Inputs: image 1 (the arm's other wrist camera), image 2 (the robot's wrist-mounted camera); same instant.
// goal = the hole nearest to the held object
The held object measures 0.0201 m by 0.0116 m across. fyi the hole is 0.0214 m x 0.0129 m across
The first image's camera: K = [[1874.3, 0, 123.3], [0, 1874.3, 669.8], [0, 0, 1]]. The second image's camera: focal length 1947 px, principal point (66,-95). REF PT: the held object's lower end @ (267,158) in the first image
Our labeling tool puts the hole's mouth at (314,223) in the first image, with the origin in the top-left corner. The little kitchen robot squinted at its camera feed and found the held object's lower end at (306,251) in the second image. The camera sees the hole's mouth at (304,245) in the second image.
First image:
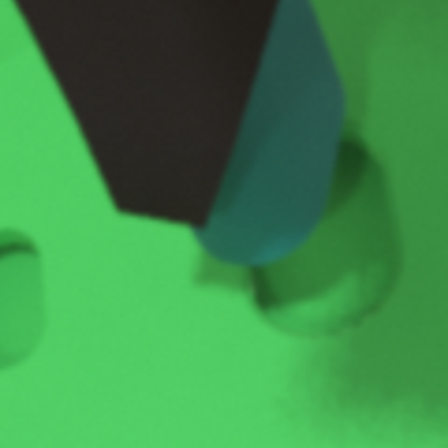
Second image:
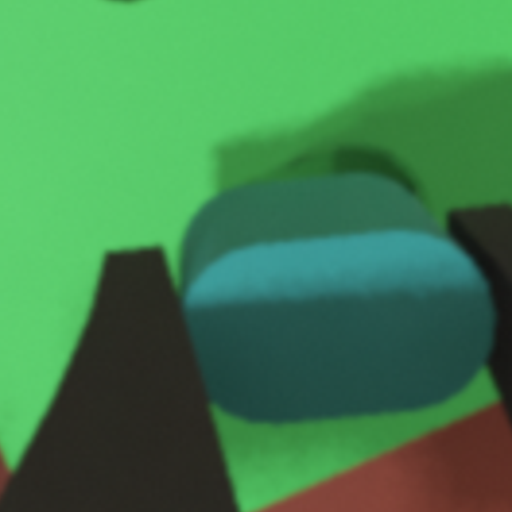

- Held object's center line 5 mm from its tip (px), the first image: (251,123)
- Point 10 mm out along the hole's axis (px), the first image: (293,156)
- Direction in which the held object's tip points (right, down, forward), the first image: [0.33, 0.32, 0.89]
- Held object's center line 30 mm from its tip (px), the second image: (335,325)
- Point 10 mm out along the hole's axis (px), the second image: (316,272)
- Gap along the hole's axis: 11 mm
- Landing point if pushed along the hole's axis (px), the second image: (294,224)
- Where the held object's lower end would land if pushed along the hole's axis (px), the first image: (292,229)
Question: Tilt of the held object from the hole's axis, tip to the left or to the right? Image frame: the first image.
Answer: Right
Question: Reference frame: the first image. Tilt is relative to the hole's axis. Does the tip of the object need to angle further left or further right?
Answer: Further left
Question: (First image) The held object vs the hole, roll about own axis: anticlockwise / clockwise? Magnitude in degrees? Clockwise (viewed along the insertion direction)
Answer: Clockwise, 19°
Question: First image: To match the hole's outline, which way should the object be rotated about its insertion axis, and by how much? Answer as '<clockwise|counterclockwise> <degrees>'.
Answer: counterclockwise 19
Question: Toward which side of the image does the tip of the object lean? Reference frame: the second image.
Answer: Right
